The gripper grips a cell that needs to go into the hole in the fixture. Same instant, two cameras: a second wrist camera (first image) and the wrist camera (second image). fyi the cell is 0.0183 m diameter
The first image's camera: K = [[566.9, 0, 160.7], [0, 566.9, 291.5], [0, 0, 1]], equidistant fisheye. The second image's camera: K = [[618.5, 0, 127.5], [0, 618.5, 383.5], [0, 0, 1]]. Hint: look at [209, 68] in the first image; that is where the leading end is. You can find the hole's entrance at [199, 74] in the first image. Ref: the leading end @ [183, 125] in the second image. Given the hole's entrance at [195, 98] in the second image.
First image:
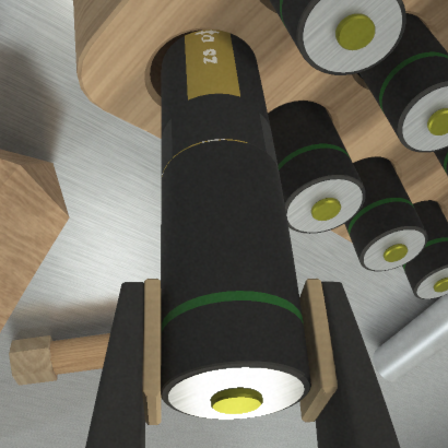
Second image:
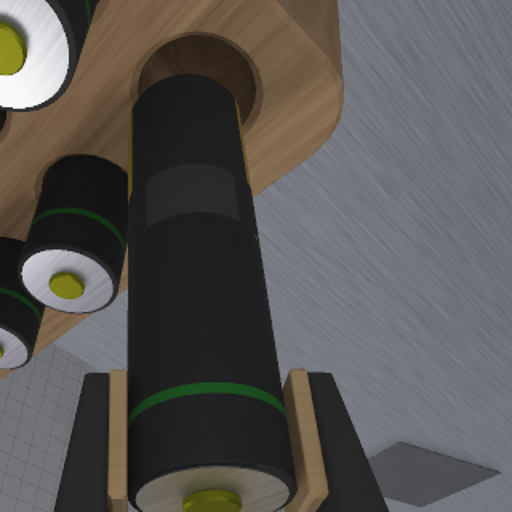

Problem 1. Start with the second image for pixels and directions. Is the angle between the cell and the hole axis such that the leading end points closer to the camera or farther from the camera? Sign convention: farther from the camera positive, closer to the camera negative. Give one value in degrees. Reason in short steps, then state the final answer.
If it were straight, the cell would be seen about 35° from end-on
It's seen about 35° from end-on
Its tail end leans 35 - 35 = 0°
Final answer: 0
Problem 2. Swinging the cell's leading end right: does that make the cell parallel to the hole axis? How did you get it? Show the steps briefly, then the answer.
Leading end at [183, 125]
50 mm back along its center line: [202, 382]
If it were straight, that would be at [145, 379]
The difference has a component of 57.4 px right
At about 8.24 px/mm, that's 57.4 / 8.24 = 7.0 mm
Its tail end leans asin(7.0 / 50) = 8° that way, so its leading end points left
Final answer: Yes
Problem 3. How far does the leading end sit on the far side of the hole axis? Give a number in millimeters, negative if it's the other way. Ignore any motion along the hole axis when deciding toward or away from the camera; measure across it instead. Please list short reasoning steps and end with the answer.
The second image: leading end at [183, 125], hole at [195, 98]
The first image: leading end at [209, 68], hole at [199, 74]
Let g be the gap along the axis, d the offset away from the second image's camera, and s the offset to the right in the second image
s ≈ -1.2 mm
In the second image it looks 4.1 mm out along the axis: 0.55 g + 0.84 d + 0.01 s = 4.1
In the first image it looks -0.4 mm out along the axis: 0.6 g - 0.75 d - 0.27 s = -0.4
Solving: g = 2.7 mm, d = 3.1 mm
Final answer: 3.1
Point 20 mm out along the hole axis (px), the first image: [220, 140]
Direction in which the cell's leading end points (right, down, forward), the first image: [0.00, -0.85, 0.53]
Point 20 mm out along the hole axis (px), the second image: [183, 181]
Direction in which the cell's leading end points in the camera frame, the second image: [0.00, -0.85, 0.53]
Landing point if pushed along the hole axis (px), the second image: [185, 115]
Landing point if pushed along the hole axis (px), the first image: [206, 60]
